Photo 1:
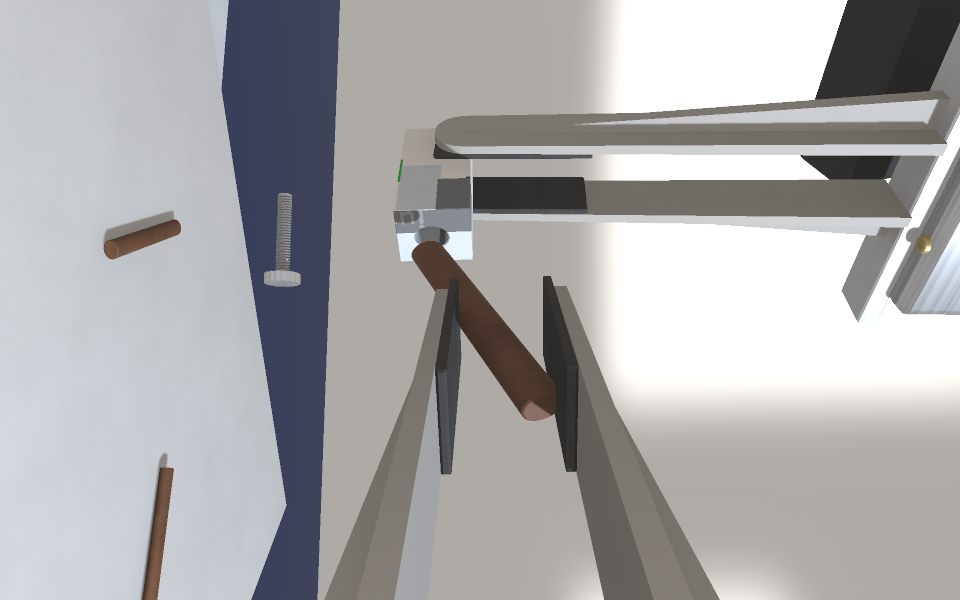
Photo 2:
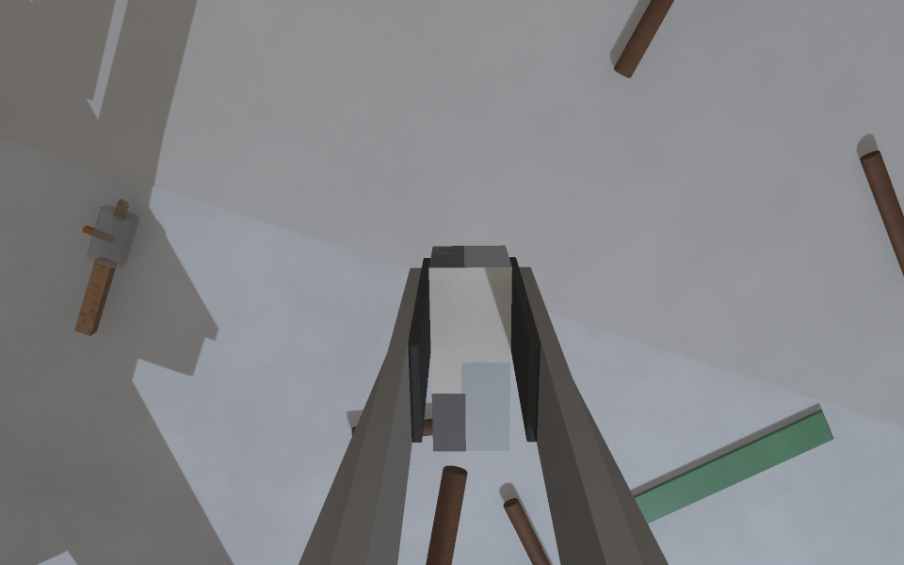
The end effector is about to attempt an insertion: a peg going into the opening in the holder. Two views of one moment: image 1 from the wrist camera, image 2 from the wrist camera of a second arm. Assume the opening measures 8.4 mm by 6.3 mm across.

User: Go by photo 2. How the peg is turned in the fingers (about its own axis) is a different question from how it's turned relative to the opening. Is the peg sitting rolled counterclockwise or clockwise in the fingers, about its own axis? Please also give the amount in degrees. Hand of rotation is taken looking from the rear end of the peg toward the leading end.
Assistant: counterclockwise, 2°

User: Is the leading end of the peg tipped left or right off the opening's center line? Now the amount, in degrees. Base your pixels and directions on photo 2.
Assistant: right, 11°

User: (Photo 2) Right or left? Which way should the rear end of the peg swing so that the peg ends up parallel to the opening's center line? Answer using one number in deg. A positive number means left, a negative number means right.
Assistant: -11

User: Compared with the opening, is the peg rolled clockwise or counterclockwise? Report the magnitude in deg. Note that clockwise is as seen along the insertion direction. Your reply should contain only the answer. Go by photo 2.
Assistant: 0°

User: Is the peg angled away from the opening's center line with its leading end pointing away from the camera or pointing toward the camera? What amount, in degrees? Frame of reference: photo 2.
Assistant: away, 22°

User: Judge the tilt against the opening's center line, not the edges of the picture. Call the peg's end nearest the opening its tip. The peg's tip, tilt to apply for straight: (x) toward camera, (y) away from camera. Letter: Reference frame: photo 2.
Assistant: x
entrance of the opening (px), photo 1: (431, 237)
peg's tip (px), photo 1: (427, 251)
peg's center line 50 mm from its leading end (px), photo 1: (520, 375)
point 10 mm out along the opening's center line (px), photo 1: (429, 264)
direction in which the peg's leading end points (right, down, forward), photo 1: [-0.37, -0.47, 0.80]
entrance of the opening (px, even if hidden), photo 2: (472, 428)
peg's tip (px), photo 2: (455, 469)
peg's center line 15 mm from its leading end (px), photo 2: (443, 538)
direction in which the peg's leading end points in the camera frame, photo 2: [0.18, -0.98, 0.10]
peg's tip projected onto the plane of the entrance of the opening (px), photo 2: (455, 427)
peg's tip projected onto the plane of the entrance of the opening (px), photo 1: (429, 224)
